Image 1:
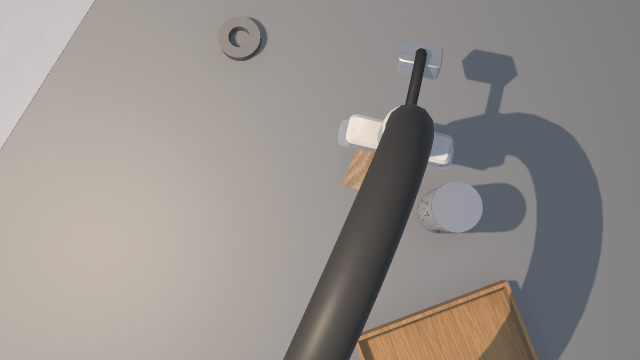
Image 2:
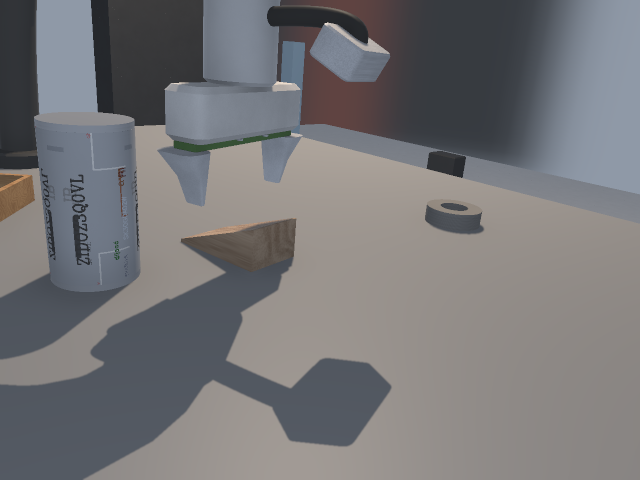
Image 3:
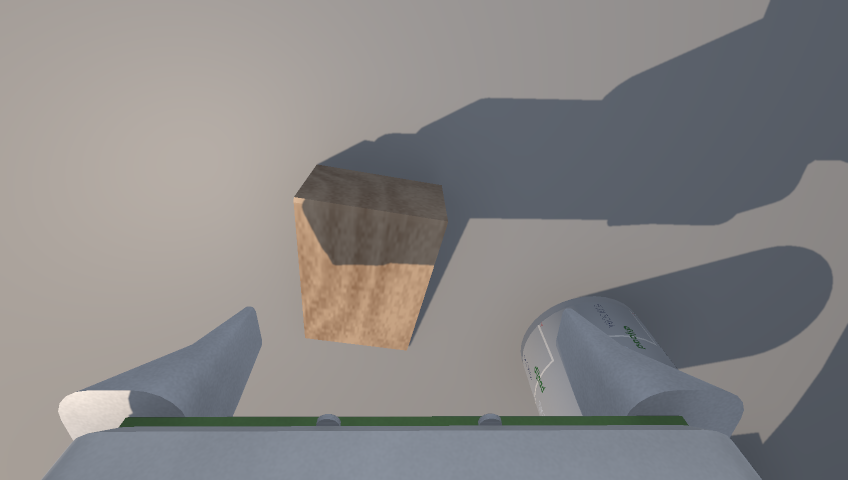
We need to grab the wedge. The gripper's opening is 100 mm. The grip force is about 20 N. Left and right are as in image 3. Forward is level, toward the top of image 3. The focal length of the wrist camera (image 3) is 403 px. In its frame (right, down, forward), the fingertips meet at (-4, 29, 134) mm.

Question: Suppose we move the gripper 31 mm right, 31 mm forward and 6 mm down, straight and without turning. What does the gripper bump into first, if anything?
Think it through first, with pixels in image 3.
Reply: Path of the gripper's tip: (410, 326) to (508, 235)
Height above the table: 62 mm to 57 mm
Nothing is in the way.
Answer: Nothing
